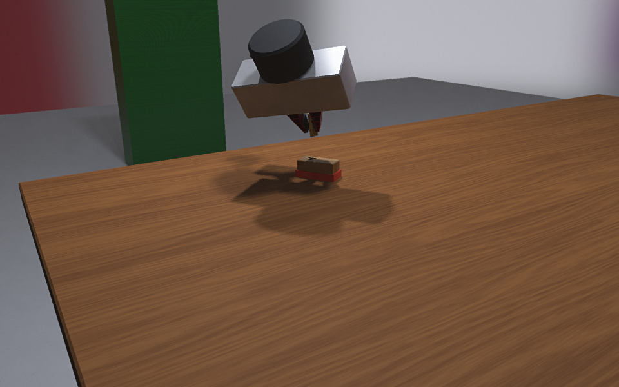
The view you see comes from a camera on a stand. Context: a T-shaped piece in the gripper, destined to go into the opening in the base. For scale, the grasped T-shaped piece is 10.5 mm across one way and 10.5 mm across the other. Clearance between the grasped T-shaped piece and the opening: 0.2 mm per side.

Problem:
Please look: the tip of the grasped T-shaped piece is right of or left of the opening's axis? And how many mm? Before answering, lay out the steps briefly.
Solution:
Tip at (313, 136), opening at (311, 158)
Gap along the axis ≈ 29.9 mm
Pushed straight in, it lands at (313, 158)
Its miss has a component of 2.2 px right
Scale that way ≈ 0.75 px/mm
Offset = 2.2 / 0.75 = 2.9 mm
Answer: 2.9 mm right
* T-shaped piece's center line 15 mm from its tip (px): (312, 125)
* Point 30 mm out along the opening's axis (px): (311, 136)
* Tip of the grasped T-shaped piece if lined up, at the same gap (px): (311, 136)
